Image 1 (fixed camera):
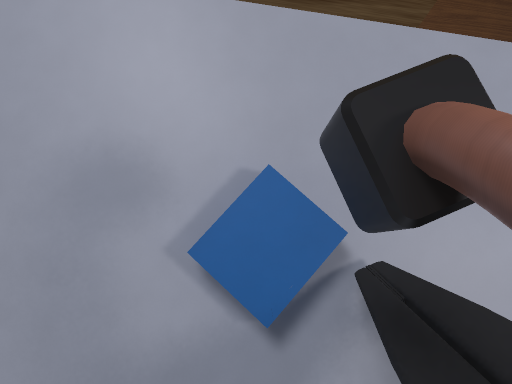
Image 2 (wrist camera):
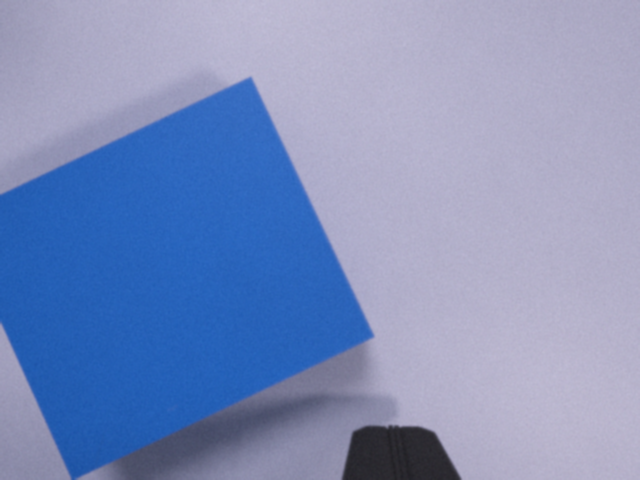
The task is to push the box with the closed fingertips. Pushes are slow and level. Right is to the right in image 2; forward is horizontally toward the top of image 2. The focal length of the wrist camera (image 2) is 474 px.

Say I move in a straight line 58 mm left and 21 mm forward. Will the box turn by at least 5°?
Yes.

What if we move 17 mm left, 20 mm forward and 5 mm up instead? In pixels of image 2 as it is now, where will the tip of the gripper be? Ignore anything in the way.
(311, 341)
